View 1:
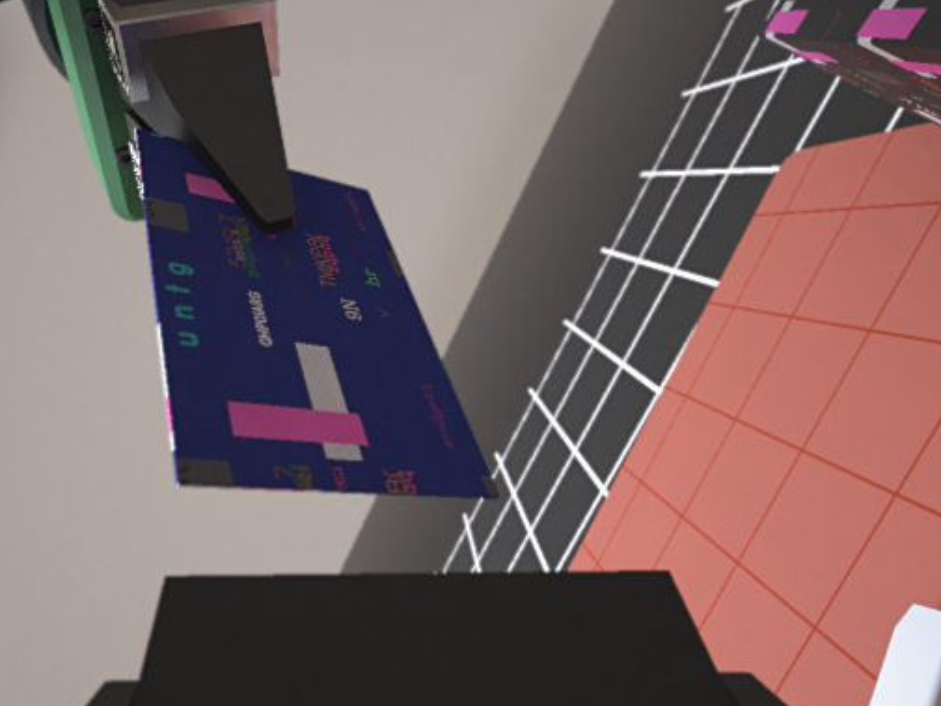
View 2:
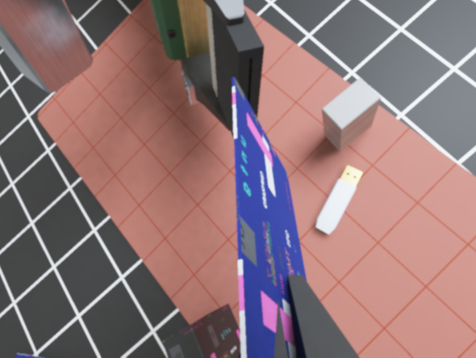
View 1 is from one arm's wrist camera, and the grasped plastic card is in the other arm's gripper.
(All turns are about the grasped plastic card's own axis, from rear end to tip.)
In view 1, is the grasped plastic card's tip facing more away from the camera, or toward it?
toward

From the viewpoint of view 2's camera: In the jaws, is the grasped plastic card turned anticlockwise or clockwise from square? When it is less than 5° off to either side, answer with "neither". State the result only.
anticlockwise

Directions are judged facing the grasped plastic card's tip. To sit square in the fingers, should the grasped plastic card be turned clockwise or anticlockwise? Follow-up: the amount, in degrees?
23° anticlockwise

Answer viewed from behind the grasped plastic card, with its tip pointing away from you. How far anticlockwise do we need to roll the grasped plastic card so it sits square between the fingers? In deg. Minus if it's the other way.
-23

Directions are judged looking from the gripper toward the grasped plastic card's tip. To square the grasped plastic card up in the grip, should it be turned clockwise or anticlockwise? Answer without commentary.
clockwise
